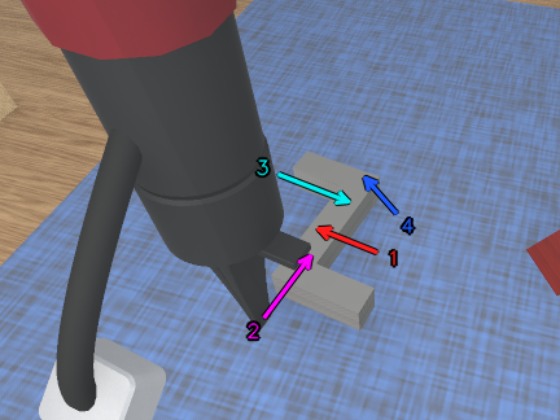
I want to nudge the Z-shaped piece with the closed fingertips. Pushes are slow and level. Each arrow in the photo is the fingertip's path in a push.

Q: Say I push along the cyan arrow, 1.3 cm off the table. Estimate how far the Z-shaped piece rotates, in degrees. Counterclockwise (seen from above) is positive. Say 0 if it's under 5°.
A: -22
